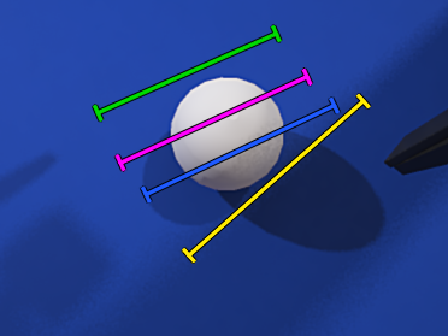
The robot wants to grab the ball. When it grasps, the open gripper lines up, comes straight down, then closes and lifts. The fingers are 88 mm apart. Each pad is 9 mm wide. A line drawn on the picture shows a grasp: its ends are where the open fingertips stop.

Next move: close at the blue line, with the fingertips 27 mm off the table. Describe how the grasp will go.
It's held firmly, and lifts cleanly.
